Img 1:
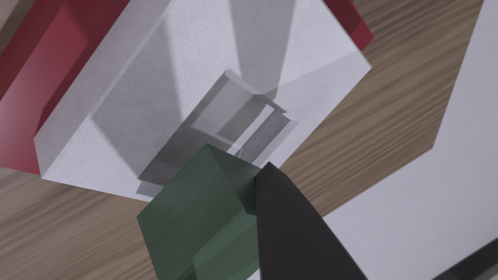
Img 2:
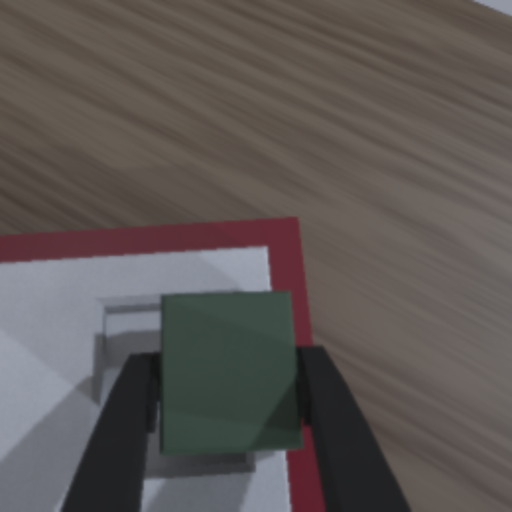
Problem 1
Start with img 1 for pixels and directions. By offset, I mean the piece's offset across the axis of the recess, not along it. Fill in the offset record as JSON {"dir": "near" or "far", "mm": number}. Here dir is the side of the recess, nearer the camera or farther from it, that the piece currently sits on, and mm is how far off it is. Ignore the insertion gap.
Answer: {"dir": "far", "mm": 4.9}

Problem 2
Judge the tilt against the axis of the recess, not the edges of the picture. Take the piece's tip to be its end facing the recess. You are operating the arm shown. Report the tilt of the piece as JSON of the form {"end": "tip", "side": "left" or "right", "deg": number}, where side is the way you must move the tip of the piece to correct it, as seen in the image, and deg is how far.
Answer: {"end": "tip", "side": "left", "deg": 3}

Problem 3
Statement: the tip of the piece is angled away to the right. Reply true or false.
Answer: true

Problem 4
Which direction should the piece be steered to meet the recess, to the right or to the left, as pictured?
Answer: It should be steered to the right.
